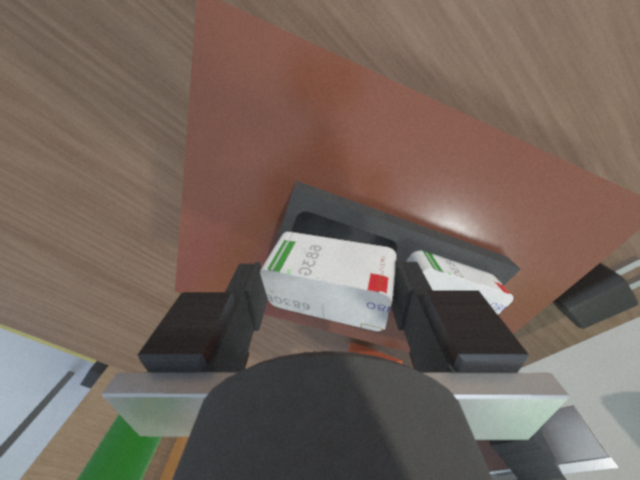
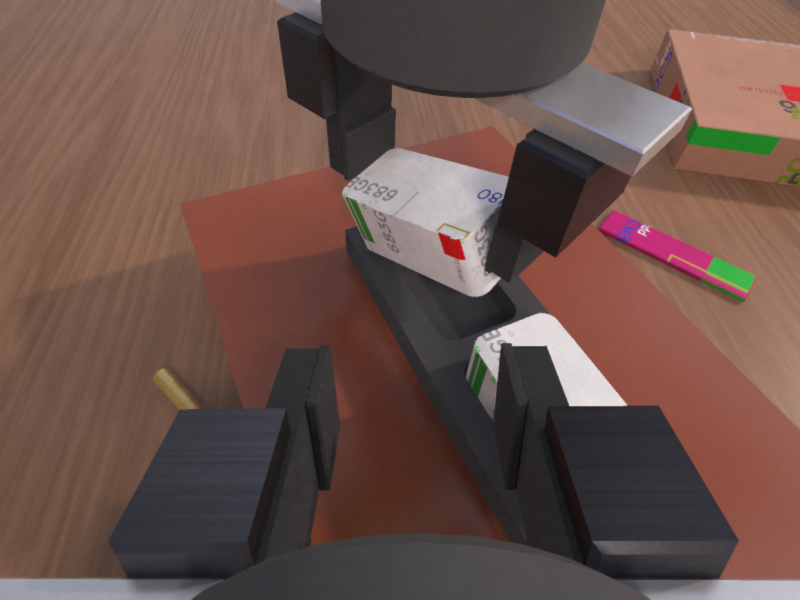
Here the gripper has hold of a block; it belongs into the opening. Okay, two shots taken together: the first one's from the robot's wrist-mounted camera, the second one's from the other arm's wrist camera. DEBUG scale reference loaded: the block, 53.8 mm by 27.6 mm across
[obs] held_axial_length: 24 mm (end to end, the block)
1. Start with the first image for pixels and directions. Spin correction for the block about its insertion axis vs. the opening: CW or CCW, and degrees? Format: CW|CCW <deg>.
CW 22
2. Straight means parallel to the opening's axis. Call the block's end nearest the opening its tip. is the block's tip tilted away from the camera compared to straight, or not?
no
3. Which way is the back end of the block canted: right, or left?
It's canted left.
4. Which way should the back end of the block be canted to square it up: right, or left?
It should be canted right.
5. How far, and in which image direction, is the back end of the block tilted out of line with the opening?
17° to the left
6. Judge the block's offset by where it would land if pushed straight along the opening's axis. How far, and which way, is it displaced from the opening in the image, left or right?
2.9 mm left
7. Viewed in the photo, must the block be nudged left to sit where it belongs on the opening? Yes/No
No
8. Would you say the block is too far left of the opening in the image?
Yes
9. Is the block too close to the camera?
Yes.
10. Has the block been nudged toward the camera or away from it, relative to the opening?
Toward it
